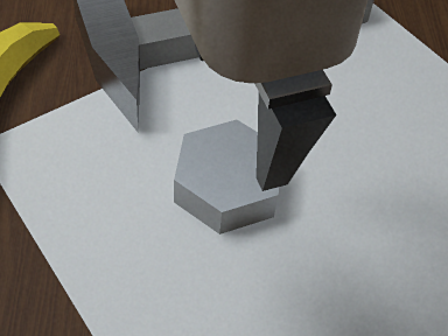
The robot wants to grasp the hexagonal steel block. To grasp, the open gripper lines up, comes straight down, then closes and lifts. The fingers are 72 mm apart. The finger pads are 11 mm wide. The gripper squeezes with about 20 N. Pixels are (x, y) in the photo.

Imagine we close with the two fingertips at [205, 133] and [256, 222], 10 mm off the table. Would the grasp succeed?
Yes
